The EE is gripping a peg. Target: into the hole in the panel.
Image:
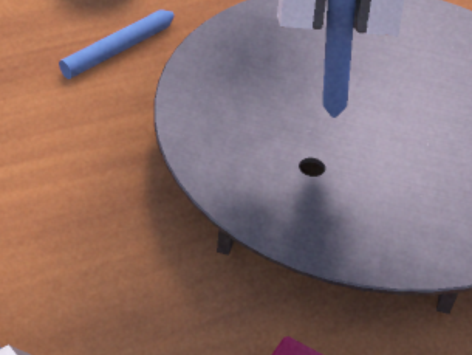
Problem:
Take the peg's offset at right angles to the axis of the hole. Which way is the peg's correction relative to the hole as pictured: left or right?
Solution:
Left

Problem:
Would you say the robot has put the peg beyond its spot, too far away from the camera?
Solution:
Yes

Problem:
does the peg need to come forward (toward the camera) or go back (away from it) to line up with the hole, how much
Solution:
forward, 5.3 mm

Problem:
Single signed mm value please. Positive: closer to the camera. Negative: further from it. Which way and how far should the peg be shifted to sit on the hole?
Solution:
5.3

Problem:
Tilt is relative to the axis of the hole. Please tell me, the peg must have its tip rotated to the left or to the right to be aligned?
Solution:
To the left.

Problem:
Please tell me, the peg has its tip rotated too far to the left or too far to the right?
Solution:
Too far to the right.
